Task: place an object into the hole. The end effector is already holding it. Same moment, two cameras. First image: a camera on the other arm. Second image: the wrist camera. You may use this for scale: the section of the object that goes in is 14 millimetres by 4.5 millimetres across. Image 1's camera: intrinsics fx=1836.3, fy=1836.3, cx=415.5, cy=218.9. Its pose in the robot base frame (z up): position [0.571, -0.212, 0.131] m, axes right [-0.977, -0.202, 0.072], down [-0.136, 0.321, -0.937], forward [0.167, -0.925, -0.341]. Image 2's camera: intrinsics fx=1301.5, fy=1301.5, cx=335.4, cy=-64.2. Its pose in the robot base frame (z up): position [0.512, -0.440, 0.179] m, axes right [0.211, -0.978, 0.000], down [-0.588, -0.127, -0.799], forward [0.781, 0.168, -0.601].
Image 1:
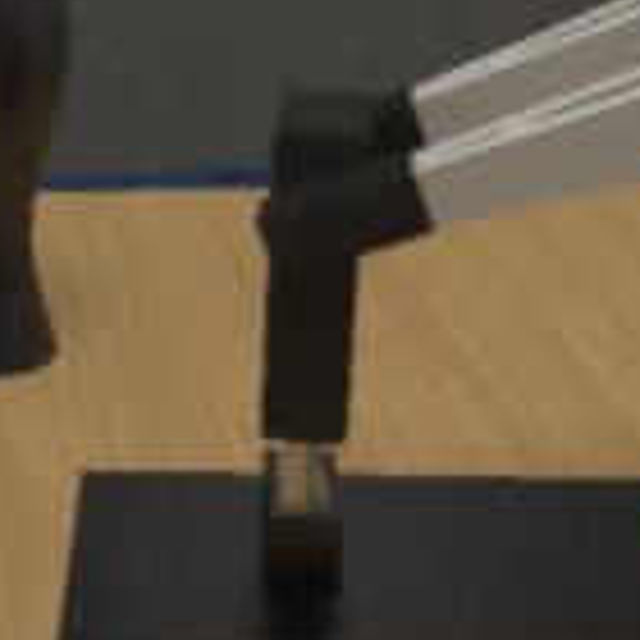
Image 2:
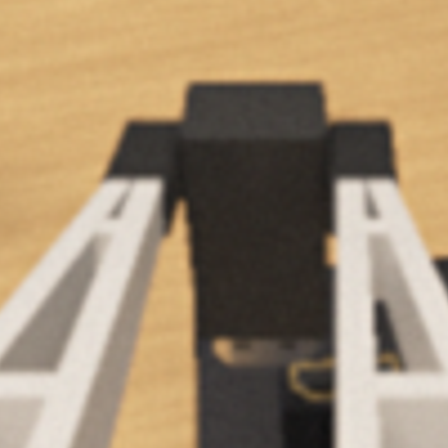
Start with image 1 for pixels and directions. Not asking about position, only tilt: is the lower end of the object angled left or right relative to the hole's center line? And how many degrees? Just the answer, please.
0°

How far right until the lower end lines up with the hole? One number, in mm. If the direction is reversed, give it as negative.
0.0

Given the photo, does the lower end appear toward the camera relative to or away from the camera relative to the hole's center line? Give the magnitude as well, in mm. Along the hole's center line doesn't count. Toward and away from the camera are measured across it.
Toward, 11.1 mm

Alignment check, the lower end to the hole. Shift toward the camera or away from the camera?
Away

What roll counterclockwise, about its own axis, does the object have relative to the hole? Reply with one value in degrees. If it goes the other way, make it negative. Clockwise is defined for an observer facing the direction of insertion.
-5

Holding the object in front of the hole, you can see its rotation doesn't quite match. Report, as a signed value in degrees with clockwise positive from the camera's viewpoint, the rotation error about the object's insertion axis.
+5 degrees
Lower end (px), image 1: [302, 478]
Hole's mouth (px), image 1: [302, 482]
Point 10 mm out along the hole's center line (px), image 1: [306, 412]
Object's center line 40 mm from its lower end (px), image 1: [320, 169]
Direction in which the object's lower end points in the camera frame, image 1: [-0.07, 0.94, 0.34]
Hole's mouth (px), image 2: [345, 377]
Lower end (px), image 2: [266, 351]
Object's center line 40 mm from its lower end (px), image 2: [255, 150]
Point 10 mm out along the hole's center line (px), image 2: [346, 334]
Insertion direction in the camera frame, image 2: [0.00, 0.80, 0.60]
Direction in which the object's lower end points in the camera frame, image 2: [0.00, 0.80, 0.60]
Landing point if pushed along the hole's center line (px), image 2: [267, 379]
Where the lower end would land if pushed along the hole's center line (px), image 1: [299, 525]
